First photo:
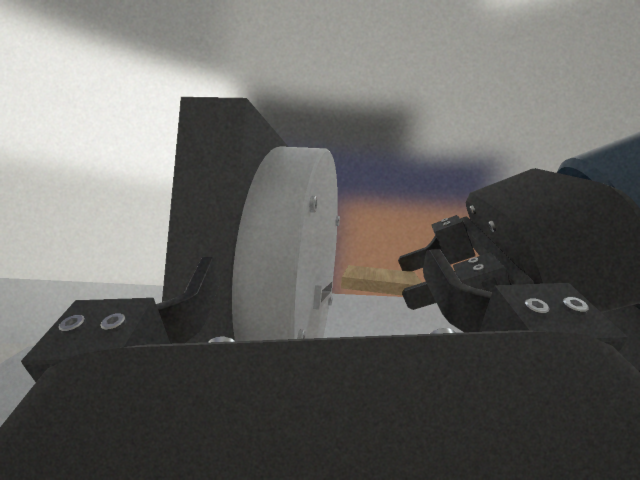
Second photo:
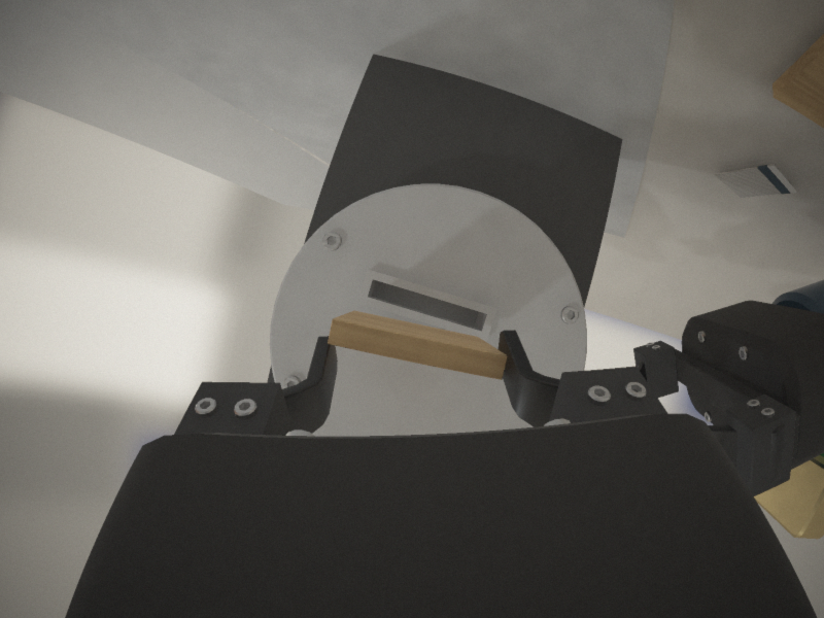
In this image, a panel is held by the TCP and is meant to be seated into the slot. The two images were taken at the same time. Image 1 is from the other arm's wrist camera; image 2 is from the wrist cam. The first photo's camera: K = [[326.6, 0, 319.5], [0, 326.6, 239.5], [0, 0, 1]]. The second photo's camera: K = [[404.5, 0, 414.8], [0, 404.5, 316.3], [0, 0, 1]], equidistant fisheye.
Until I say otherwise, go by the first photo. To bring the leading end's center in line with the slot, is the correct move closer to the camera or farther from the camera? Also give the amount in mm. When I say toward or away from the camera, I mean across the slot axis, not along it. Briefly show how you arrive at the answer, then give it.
Leading end at (345, 275), slot at (327, 290)
Gap along the axis ≈ 9.1 mm
Pushed straight in, it lands at (329, 273)
Its miss has a component of 0.2 px farther from the camera
Scale that way ≈ 0.22 px/mm
Offset = 0.2 / 0.22 = 0.9 mm
=> Closer, 0.9 mm
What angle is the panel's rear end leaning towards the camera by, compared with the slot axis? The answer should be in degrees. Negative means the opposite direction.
0
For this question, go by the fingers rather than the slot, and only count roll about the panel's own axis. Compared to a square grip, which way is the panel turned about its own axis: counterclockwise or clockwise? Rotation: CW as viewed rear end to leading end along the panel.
Clockwise
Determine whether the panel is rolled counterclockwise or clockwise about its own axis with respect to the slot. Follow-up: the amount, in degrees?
Counterclockwise, 5°
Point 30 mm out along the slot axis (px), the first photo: (380, 297)
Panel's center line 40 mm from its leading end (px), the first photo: (417, 283)
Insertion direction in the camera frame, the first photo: [-0.98, -0.09, 0.16]
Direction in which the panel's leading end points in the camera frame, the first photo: [-0.98, -0.09, 0.16]
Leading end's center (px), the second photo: (414, 332)
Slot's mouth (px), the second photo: (427, 305)
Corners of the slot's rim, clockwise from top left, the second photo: (372, 279), (487, 314), (481, 331), (367, 296)
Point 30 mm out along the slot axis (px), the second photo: (433, 309)
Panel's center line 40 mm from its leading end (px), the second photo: (418, 350)
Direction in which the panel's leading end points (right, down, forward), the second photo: [-0.02, -0.06, 1.00]
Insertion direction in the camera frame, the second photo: [-0.02, -0.07, 1.00]
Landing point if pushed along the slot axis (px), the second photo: (413, 329)
